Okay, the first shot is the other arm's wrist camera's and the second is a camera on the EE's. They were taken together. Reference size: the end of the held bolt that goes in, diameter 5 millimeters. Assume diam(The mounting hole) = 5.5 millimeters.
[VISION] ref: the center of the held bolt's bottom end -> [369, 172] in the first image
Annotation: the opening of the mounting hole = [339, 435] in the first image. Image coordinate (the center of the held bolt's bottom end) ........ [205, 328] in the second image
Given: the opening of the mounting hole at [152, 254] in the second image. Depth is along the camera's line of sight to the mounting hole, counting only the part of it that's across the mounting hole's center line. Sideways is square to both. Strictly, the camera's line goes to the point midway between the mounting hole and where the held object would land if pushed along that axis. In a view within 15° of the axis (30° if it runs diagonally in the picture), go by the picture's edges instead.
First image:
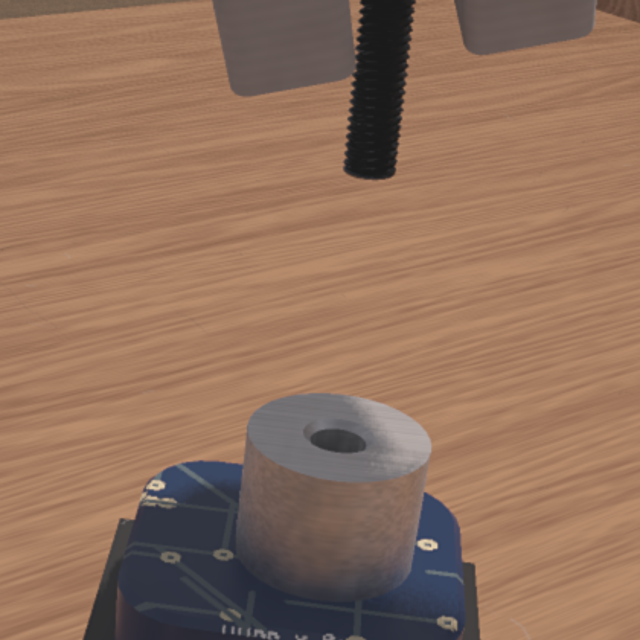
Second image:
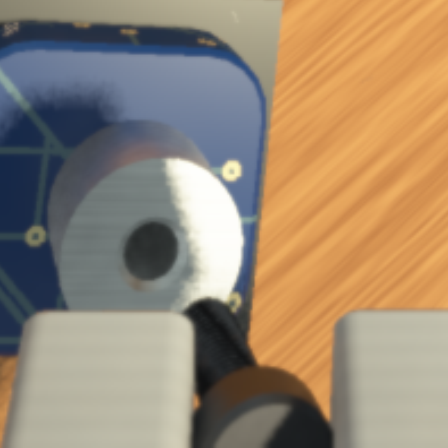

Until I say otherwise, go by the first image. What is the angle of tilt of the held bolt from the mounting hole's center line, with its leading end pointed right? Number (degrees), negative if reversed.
+1

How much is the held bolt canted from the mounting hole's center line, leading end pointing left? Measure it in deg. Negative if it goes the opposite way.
-1

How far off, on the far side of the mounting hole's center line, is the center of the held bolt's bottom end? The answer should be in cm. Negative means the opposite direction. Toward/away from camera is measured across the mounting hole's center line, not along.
+0.4

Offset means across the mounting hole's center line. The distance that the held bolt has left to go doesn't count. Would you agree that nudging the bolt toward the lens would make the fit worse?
No

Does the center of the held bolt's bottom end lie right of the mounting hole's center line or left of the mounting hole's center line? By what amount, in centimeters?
0.1 cm left
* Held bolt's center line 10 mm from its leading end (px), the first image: [381, 63]
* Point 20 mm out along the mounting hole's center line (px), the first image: [365, 243]
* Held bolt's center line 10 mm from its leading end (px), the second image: [230, 387]
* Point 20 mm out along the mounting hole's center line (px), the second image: [192, 347]
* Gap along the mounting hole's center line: 2.6 cm
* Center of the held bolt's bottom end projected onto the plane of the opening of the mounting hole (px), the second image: [152, 213]
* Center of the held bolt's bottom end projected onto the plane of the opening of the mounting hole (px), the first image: [335, 417]

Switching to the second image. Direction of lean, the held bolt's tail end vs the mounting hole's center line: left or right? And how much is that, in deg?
1° left
